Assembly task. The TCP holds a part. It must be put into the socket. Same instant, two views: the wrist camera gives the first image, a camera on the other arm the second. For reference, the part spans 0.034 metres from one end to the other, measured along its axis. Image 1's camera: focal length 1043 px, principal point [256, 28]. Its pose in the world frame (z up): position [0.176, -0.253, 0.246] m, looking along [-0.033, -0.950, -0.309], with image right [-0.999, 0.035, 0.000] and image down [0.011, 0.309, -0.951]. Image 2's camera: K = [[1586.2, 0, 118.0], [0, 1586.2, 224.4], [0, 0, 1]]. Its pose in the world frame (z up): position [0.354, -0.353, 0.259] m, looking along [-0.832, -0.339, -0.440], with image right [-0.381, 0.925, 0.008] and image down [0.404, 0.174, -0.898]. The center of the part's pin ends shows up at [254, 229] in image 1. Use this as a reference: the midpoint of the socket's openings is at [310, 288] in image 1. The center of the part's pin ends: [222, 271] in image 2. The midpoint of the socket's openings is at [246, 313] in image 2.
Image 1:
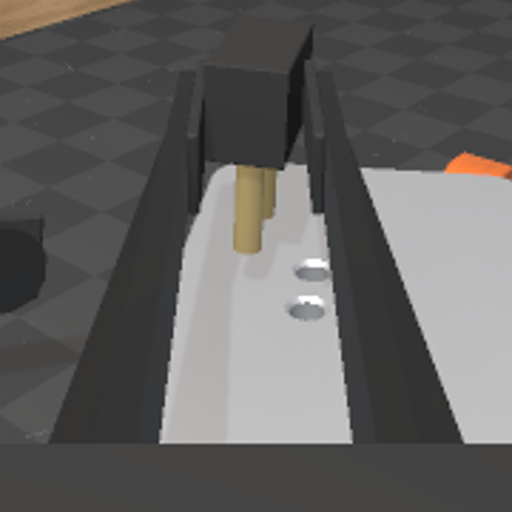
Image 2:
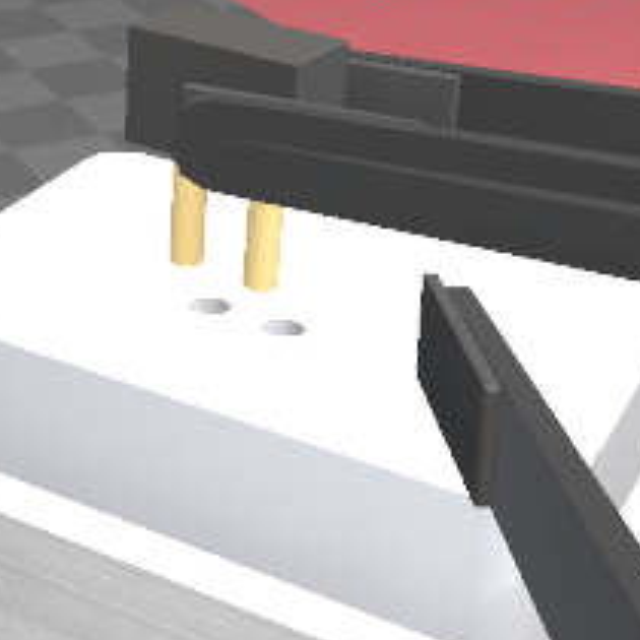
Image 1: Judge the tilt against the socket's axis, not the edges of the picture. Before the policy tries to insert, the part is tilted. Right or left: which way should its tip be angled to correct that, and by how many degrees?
Right, 2 degrees

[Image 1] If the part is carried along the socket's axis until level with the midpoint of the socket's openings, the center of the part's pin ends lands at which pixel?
[254, 287]

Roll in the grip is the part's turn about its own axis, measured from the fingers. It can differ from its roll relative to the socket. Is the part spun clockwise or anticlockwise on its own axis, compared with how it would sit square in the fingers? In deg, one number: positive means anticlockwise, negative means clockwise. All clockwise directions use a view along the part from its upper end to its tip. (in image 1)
-11

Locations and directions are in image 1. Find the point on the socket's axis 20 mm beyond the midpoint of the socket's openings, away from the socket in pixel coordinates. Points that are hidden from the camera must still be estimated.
[312, 184]

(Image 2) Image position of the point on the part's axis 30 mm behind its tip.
[236, 62]

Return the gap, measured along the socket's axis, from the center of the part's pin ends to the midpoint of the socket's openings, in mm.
11.3 mm

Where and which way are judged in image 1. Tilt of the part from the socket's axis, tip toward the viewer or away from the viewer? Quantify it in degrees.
0°

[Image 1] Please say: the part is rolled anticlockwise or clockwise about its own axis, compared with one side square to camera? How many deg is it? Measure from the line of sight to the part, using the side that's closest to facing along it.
Clockwise, 10°

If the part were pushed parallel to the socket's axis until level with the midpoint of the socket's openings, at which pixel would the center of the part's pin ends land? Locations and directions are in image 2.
[219, 343]

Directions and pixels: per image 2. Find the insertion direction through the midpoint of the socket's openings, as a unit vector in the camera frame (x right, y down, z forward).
[-0.01, 0.90, 0.44]

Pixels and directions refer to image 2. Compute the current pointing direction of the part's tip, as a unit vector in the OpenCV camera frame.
[-0.03, 0.91, 0.41]

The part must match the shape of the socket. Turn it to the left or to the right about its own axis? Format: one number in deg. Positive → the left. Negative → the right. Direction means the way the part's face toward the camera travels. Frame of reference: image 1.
-4

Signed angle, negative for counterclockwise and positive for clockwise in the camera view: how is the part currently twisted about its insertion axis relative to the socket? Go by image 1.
4°

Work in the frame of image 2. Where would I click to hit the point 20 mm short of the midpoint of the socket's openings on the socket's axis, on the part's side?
[252, 187]

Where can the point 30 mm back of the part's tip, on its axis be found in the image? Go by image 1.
[261, 65]

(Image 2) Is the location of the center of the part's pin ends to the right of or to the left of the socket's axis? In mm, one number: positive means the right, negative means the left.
-3.6

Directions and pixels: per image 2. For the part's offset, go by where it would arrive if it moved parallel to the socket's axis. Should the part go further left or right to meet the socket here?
right
